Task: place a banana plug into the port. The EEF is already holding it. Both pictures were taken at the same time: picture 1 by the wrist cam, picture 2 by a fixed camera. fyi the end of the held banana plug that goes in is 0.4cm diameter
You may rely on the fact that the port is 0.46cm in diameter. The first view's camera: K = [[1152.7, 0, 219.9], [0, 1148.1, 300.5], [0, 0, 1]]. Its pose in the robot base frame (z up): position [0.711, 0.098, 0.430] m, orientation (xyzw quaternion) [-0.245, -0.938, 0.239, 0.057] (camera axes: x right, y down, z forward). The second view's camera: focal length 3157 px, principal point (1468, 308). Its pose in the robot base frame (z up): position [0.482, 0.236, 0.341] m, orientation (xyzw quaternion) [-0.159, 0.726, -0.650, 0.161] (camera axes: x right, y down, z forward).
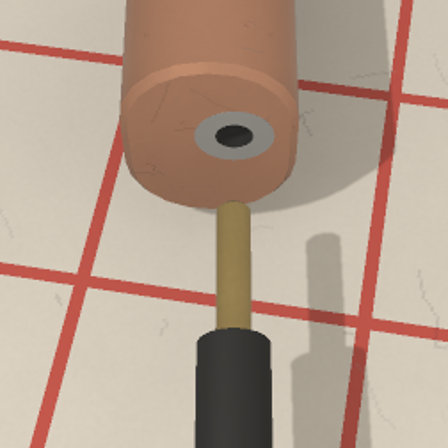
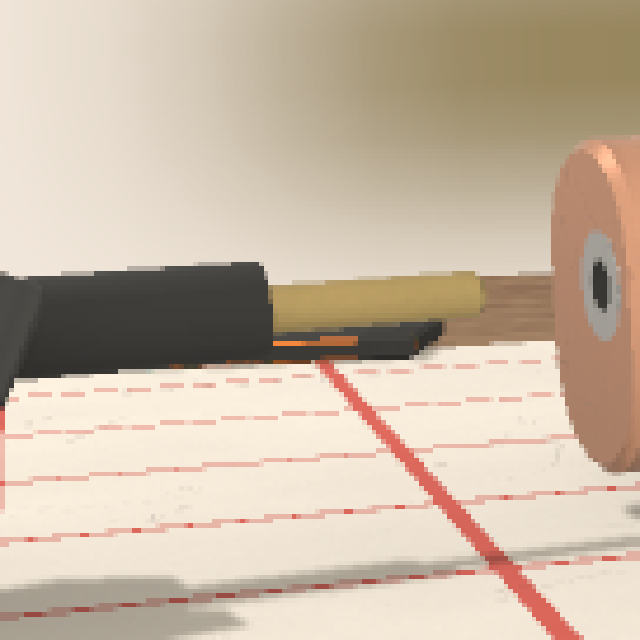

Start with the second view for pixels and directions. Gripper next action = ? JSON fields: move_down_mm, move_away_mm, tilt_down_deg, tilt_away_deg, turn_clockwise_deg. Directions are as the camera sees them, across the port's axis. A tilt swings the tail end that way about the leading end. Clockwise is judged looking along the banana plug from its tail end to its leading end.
{"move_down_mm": 0.1, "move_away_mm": -0.1, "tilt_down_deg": 0, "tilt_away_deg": 0, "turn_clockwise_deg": 0}
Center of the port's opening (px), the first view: (234, 136)
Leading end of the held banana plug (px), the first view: (233, 207)
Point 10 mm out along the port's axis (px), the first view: (234, 205)
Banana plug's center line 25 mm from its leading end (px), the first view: (233, 403)
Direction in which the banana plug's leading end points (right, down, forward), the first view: [0.00, -0.88, 0.48]
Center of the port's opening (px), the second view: (601, 285)
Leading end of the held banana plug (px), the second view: (481, 293)
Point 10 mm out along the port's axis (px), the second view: (485, 294)
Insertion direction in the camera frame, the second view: [0.82, -0.08, 0.56]
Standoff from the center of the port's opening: 1.0 cm
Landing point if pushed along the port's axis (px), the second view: (600, 284)
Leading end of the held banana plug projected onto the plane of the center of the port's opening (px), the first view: (233, 135)

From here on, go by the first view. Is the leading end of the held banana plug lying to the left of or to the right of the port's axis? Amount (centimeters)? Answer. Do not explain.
0.0 cm
